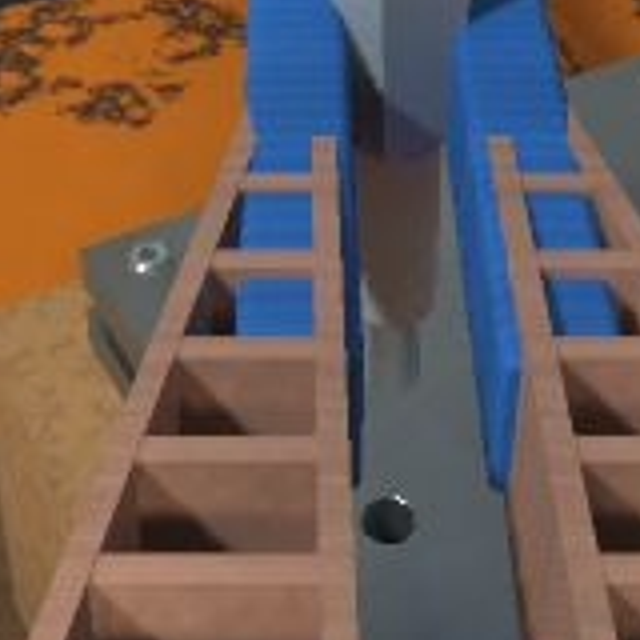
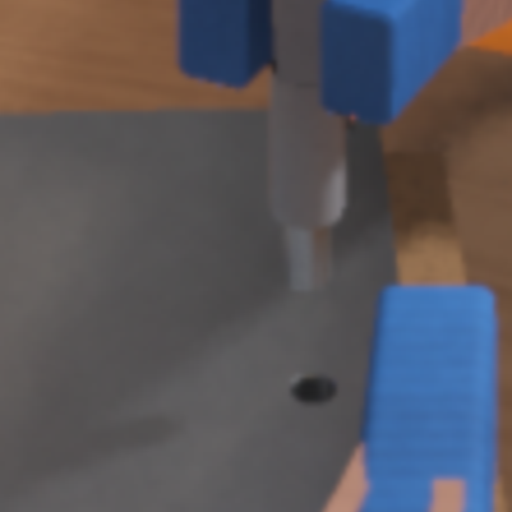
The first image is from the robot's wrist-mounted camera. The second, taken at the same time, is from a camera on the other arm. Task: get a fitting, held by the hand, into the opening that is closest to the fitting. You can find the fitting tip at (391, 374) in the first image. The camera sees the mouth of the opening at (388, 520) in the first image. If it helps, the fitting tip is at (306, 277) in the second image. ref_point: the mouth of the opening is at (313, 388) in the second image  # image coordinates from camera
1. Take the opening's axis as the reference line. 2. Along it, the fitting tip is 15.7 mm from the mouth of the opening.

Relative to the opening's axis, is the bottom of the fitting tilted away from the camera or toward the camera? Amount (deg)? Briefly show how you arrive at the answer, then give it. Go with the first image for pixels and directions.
If it were straight, the fitting would be seen about 44° from end-on
It's seen about 45° from end-on
Its upper end leans 45 - 44 = 1° away from the camera, so its bottom points toward the camera
So: 1° toward
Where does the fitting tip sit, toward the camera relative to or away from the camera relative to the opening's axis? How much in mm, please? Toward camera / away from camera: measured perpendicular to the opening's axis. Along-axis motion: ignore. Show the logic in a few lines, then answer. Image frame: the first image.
The first image: bottom at (391, 374), opening at (388, 520)
The second image: bottom at (306, 277), opening at (313, 388)
Let g be the gap along the axis, d the offset away from the first image's camera, and s the offset to the right in the first image
s ≈ -0.2 mm
In the first image it looks 11.3 mm out along the axis: 0.63 g + 0.78 d = 11.3
In the second image it looks 11.1 mm out along the axis: 0.77 g - 0.55 d + 0.32 s = 11.1
Solving: g = 15.8 mm, d = 1.8 mm
So: 1.8 mm away
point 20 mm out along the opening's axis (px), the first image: (394, 352)
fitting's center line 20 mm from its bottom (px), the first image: (394, 181)
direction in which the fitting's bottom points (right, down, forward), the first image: [0.02, 0.86, 0.51]
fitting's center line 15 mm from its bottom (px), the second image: (306, 152)
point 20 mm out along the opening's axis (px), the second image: (313, 232)
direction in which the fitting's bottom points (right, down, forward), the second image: [-0.07, 0.79, 0.61]
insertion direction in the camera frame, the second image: [-0.07, 0.81, 0.59]
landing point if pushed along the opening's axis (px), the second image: (306, 398)
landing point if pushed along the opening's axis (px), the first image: (386, 503)
